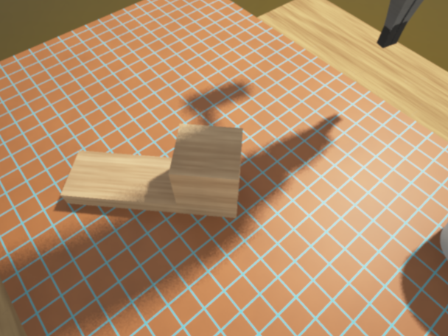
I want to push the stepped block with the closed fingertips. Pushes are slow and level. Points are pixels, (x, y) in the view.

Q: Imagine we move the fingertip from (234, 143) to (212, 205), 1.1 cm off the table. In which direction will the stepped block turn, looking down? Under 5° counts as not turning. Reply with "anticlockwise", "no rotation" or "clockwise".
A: clockwise
